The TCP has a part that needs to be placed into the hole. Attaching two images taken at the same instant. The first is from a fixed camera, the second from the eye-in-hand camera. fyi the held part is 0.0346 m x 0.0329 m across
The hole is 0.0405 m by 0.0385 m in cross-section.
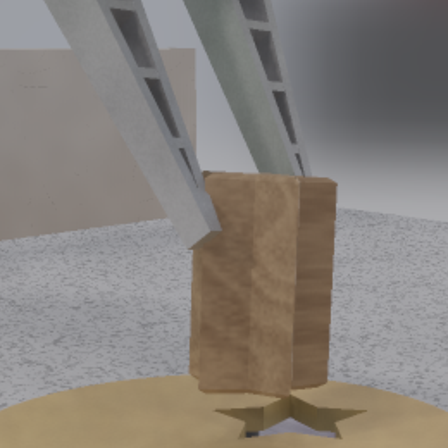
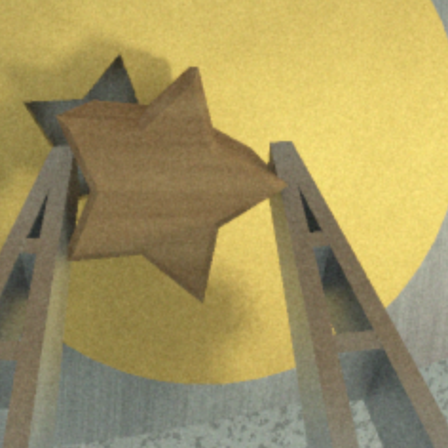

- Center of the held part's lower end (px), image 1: (254, 386)
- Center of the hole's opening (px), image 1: (290, 417)
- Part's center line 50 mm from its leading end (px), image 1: (262, 178)
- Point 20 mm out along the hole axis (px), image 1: (290, 340)
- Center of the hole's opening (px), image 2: (105, 145)
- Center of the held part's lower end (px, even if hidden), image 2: (164, 148)
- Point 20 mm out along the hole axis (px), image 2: (105, 152)
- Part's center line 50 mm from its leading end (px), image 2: (161, 189)
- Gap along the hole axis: 10.6 mm
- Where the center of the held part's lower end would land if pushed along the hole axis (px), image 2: (160, 145)
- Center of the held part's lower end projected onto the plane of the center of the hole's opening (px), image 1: (254, 428)

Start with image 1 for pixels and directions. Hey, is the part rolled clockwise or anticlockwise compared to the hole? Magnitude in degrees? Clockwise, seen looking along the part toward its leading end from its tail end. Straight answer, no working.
Clockwise, 8°

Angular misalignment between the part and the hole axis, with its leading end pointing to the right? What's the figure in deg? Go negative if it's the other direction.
-2

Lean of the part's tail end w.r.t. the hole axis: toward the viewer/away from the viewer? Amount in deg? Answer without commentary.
Away, 5°

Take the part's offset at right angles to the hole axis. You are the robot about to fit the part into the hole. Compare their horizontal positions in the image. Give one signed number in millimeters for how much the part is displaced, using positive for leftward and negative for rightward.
+9.0 mm

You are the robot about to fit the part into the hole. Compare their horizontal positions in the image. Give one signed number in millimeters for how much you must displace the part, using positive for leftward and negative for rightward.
-9.0 mm

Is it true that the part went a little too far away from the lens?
No

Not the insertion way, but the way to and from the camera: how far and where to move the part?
8.6 mm farther from the camera
